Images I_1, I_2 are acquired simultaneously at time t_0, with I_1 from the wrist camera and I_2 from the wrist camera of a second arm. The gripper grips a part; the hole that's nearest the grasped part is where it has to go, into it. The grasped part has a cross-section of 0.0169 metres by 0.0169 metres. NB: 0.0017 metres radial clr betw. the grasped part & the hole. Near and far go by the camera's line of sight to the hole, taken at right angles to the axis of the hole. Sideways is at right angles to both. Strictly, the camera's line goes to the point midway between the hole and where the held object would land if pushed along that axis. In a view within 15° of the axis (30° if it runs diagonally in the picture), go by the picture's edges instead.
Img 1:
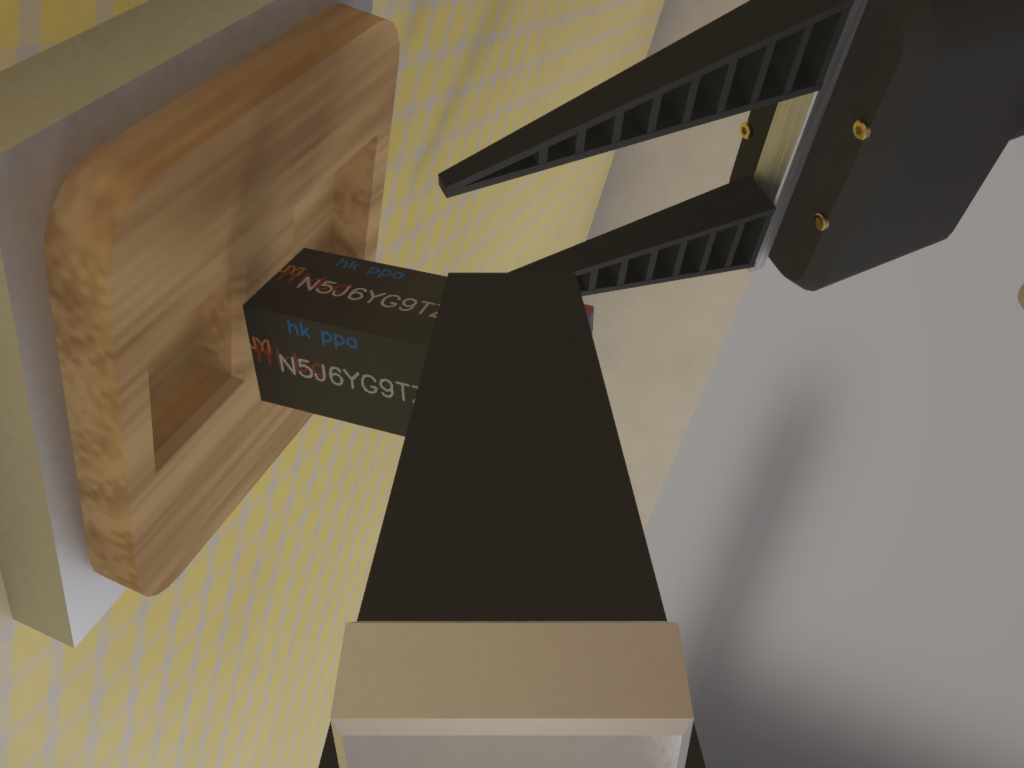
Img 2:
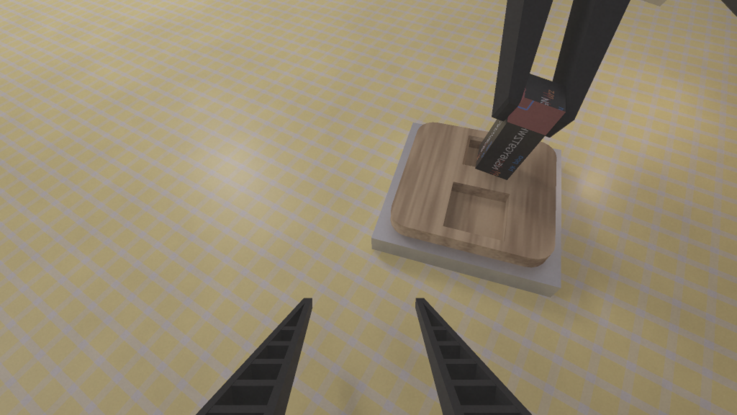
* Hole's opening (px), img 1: [201, 367]
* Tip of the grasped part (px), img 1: [281, 323]
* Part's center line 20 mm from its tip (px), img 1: [402, 350]
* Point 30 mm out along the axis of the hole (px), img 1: [388, 446]
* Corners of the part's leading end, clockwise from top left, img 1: [241, 305], [303, 247], [316, 339], [260, 400]
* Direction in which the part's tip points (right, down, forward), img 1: [-0.94, -0.21, 0.28]
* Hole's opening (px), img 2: [487, 153]
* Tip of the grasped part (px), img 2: [492, 162]
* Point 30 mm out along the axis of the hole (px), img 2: [502, 109]
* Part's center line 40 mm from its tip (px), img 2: [537, 102]
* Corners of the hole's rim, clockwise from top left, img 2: [470, 137], [507, 144], [504, 170], [465, 162]
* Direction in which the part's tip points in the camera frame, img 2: [-0.15, 0.52, 0.84]
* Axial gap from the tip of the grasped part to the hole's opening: 0.0060 m
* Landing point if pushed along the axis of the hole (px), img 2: [489, 170]
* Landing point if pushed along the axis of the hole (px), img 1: [246, 309]

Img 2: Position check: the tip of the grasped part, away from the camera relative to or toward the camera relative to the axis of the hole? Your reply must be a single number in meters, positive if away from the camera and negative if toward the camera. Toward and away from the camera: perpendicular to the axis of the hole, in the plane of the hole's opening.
-0.0115

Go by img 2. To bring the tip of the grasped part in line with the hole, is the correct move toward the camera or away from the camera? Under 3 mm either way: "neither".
Away

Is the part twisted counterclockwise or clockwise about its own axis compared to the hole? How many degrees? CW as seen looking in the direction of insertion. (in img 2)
0 degrees

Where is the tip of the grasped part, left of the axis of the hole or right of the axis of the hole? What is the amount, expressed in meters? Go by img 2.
Right, 0.0044 m

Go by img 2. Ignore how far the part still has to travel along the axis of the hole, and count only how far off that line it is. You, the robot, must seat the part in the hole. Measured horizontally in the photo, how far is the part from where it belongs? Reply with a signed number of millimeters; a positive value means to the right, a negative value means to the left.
+4.4 mm

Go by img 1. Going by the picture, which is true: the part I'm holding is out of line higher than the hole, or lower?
higher

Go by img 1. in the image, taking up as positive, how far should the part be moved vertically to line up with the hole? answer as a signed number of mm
-10.6 mm
